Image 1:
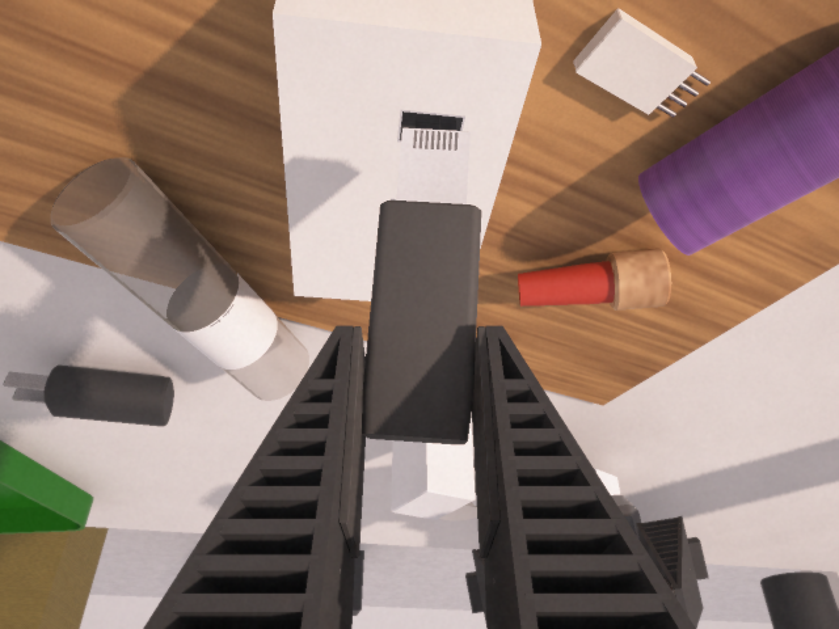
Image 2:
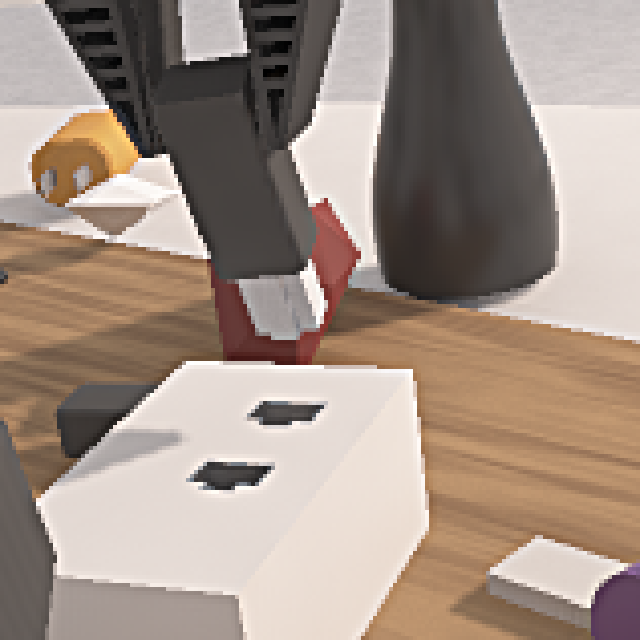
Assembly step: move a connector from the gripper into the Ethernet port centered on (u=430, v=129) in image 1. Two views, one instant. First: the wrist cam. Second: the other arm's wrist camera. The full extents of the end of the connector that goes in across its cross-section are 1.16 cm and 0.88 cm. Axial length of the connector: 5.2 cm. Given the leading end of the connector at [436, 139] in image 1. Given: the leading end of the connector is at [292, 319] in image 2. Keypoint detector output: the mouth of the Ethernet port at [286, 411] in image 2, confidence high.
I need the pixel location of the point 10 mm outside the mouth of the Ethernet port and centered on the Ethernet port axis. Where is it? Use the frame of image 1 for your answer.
[431, 162]

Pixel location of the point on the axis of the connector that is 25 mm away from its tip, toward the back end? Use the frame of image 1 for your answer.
[426, 273]

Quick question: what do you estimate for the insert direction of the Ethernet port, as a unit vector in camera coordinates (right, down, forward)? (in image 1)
[0.00, -0.81, 0.58]

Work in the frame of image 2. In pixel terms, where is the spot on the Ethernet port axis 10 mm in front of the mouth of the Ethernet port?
[278, 360]

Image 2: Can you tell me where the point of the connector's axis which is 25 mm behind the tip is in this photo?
[251, 210]

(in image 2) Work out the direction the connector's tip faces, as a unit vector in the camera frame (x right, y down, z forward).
[0.23, 0.71, 0.67]

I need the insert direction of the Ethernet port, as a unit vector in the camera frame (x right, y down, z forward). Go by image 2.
[0.10, 0.91, 0.40]

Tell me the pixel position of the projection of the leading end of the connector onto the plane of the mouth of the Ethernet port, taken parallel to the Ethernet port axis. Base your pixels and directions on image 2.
[302, 391]

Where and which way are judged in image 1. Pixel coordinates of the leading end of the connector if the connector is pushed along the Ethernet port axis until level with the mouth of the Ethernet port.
[435, 91]

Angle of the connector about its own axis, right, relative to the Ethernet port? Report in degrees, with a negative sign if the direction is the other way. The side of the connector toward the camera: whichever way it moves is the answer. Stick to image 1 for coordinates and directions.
-7

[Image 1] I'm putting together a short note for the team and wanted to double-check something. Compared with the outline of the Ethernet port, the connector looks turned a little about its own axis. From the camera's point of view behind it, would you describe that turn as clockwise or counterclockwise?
Counterclockwise

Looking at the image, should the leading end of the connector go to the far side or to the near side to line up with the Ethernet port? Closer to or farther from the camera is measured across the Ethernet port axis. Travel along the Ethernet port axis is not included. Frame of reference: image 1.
far side

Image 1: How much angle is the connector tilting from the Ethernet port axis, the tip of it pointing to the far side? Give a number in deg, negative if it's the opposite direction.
-20

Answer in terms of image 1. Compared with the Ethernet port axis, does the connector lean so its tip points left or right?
right
